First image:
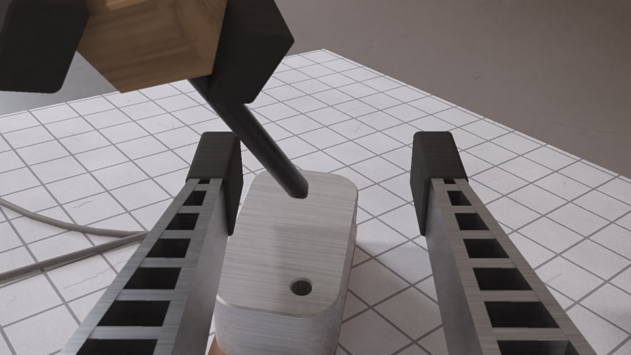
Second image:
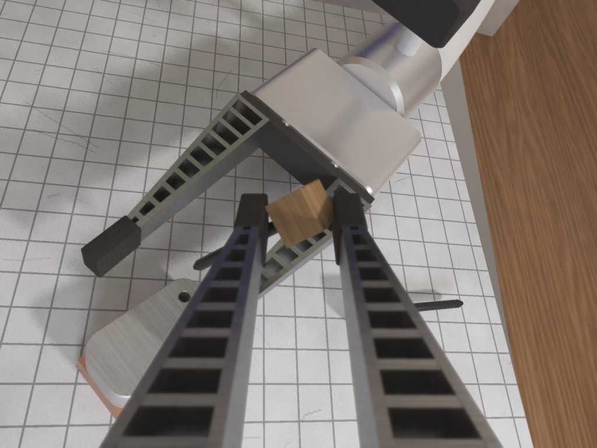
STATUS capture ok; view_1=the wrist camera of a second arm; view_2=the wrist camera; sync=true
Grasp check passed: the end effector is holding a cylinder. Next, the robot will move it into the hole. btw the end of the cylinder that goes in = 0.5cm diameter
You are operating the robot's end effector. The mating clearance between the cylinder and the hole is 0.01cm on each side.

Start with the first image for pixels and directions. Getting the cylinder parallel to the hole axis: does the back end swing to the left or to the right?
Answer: Right
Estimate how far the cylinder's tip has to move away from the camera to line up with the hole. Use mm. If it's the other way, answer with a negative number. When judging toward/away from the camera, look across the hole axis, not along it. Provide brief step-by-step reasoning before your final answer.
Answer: The first image: tip at (303, 194), hole at (301, 286)
The second image: tip at (194, 267), hole at (184, 296)
Let g be the gap along the axis, d the offset away from the first image's camera, and s the offset to the right in the first image
s ≈ 0.0 mm
In the first image it looks 19.9 mm out along the axis: 0.69 g + 0.72 d = 19.9
In the second image it looks 12.7 mm out along the axis: 0.42 g - 0.82 d + 0.39 s = 12.7
Solving: g = 29.3 mm, d = -0.5 mm
=> 0.5
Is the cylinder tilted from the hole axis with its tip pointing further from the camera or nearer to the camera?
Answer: Further
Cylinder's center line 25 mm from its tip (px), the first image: (250, 132)
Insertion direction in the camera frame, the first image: [-0.03, 0.80, 0.60]
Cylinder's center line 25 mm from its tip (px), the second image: (236, 246)
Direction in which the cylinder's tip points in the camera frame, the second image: [-0.77, 0.38, 0.51]
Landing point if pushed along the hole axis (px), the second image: (185, 295)
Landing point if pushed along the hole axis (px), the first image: (301, 288)
